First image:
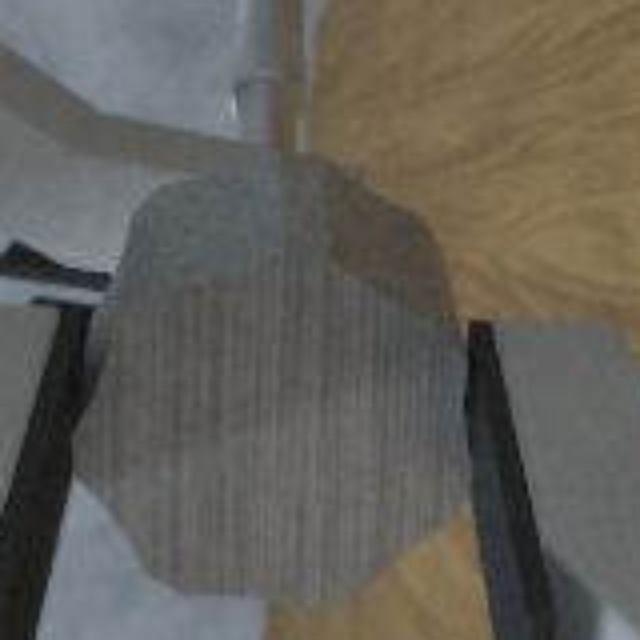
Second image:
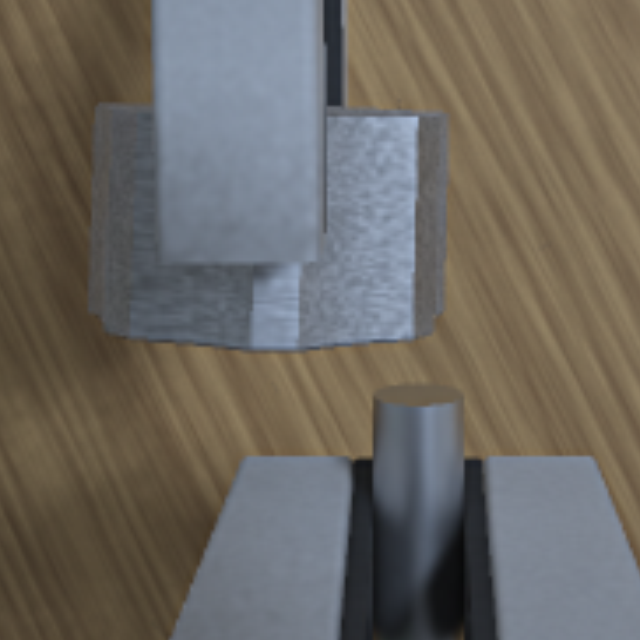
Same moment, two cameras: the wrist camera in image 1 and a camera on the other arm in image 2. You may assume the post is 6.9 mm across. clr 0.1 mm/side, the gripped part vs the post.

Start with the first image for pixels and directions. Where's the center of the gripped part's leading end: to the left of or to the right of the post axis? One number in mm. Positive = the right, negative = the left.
1

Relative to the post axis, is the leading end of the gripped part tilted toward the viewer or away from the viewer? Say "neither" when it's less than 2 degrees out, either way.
neither

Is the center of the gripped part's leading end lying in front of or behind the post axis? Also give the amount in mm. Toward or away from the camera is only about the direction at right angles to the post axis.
11 mm in front

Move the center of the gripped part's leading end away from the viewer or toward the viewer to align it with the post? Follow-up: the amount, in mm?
11 mm away

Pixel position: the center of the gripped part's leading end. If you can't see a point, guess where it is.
(274, 314)

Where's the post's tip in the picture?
(257, 405)

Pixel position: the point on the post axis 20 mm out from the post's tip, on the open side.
(252, 566)

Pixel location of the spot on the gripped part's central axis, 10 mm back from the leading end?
(276, 388)

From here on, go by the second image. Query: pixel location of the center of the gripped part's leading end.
(269, 317)

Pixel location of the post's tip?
(418, 394)

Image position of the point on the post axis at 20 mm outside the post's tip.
(418, 131)

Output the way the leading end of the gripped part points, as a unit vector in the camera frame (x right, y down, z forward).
[-0.02, 1.00, -0.04]

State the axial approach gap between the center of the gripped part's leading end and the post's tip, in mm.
6

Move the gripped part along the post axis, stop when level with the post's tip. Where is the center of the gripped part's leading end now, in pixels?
(269, 391)

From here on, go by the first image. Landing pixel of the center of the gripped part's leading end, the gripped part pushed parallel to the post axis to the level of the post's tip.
(275, 278)

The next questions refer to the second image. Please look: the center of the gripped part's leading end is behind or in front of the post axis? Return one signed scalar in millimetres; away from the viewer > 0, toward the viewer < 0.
2

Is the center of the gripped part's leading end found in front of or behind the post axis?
Behind
